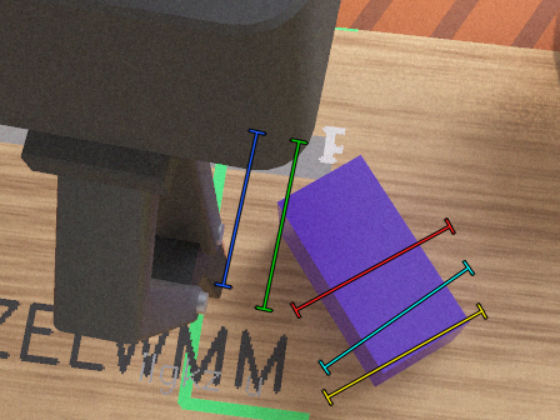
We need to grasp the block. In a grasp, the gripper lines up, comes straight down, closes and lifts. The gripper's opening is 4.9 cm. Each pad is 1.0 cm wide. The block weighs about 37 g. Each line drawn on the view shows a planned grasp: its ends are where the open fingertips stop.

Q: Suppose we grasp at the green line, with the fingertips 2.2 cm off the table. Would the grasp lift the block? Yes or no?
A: No
